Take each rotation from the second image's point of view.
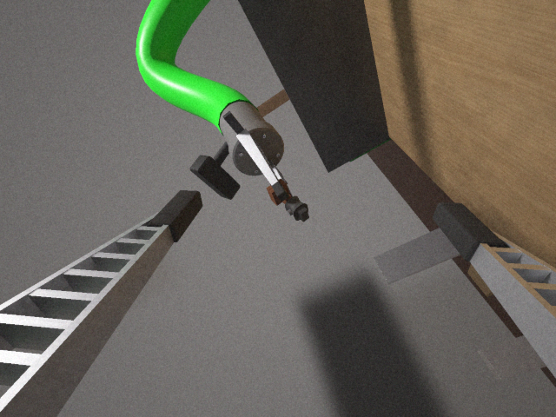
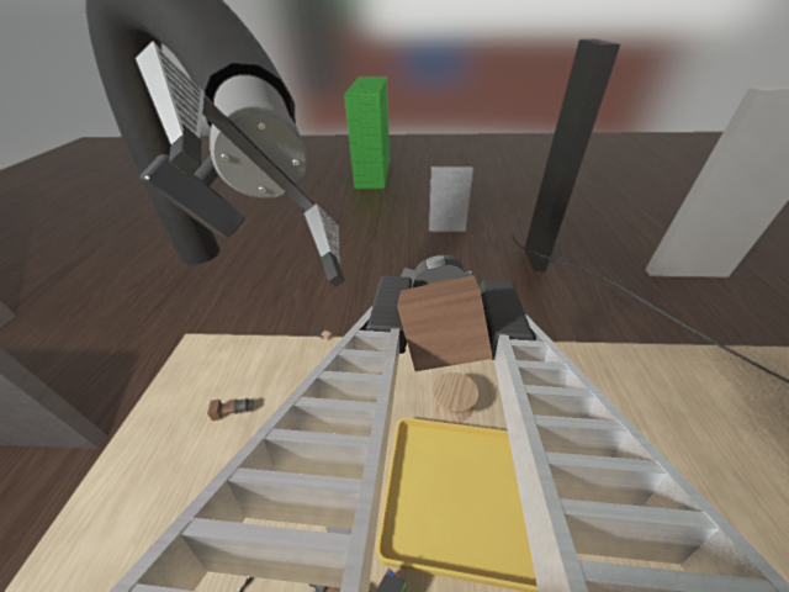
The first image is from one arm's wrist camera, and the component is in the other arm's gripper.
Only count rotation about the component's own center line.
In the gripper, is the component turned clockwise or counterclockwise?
counterclockwise
